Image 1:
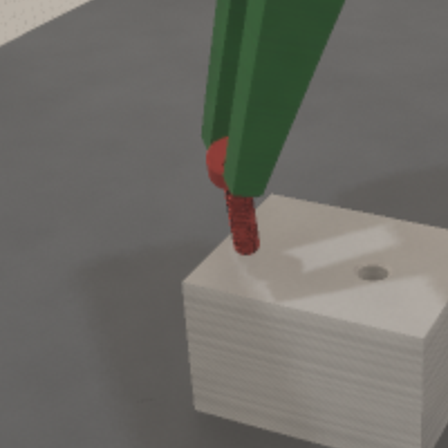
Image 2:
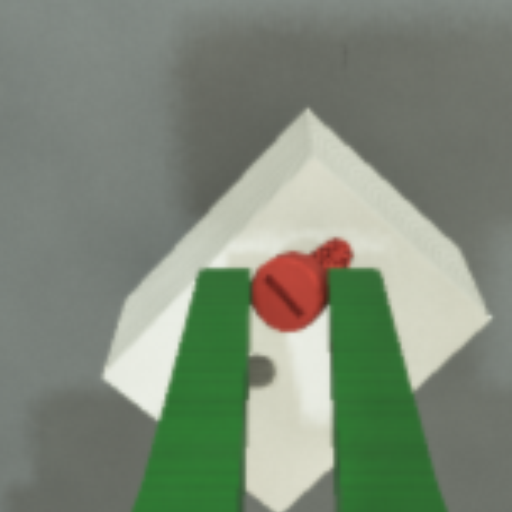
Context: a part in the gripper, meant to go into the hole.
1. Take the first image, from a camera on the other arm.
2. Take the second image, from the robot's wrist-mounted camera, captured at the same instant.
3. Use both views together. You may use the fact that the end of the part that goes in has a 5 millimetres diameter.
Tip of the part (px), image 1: [246, 246]
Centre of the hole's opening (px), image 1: [372, 270]
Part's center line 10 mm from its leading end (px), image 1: [241, 210]
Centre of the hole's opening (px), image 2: [256, 374]
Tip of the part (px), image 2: [337, 254]
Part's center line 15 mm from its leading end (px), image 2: [307, 277]
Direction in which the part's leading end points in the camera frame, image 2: [0.30, -0.20, 0.93]
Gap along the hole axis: 2.9 mm
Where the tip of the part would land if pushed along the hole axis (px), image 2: [336, 247]
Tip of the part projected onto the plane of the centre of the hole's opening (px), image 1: [247, 259]
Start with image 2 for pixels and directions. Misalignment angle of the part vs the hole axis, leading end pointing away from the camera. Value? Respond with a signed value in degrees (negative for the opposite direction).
+10
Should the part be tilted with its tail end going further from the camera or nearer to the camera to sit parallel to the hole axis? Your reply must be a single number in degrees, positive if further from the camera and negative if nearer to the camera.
+10
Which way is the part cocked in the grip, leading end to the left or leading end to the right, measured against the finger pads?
Right
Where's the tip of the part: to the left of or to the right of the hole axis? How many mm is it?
Right, 12.9 mm
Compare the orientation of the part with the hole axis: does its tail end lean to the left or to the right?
Left
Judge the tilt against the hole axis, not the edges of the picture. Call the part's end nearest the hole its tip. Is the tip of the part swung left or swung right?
It's swung right.
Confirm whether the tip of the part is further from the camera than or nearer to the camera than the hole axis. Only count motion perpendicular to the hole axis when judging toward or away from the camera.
Nearer
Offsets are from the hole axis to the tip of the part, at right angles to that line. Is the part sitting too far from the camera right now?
No
